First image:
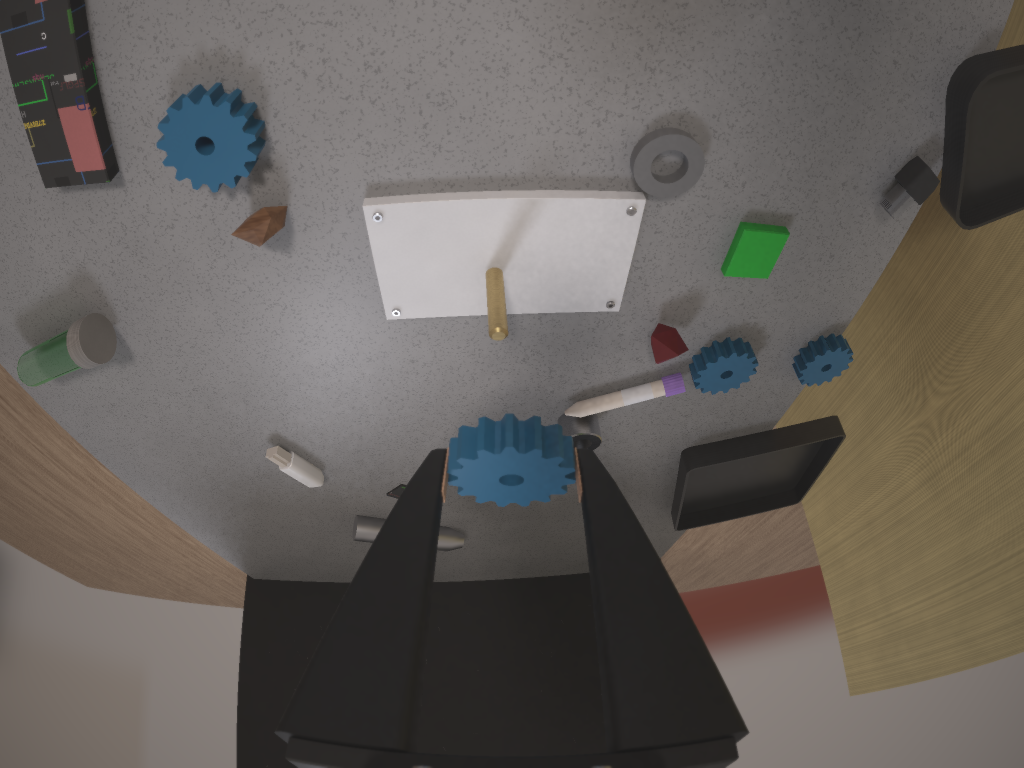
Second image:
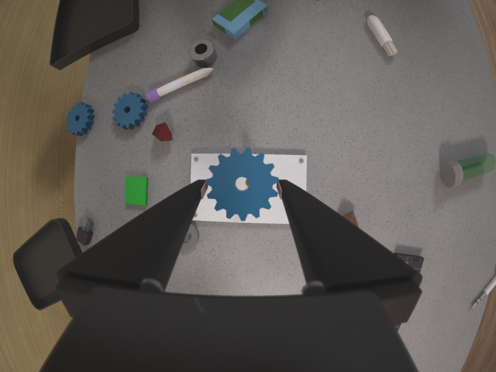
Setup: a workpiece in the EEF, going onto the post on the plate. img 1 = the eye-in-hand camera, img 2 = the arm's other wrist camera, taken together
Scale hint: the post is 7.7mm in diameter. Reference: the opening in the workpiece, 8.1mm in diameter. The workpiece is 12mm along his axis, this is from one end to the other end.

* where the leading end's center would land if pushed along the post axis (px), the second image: [248, 183]
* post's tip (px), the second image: [250, 182]
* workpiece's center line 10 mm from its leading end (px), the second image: [242, 184]
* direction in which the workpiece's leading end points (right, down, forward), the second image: [0.00, -0.05, 1.00]
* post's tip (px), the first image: [498, 336]

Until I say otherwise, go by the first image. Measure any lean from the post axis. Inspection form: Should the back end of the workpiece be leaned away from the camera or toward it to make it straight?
The back end should be leaned 2.6° away from the camera.

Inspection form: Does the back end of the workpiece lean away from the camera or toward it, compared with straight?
The back end leans 2.6° toward the camera.
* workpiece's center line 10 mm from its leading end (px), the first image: [511, 475]
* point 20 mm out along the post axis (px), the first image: [501, 377]
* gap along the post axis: 50 mm
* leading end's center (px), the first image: [511, 449]
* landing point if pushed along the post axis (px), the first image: [502, 334]
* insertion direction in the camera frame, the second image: [0.07, -0.01, 1.00]

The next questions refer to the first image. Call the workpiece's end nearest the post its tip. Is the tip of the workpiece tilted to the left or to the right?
The tip is tilted to the right.

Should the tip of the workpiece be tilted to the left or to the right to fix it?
The tip should be tilted to the left.
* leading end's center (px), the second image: [242, 183]

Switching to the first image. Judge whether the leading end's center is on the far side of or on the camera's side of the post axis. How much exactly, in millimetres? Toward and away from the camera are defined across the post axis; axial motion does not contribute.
1 mm to the camera's side

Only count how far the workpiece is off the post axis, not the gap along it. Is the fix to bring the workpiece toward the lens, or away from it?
Away from the lens, 1 mm.

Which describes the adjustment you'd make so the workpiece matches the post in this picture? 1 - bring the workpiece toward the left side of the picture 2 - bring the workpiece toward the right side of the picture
1

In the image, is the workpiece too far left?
No

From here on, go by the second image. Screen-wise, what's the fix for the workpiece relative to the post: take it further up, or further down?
Take it further up on the screen.
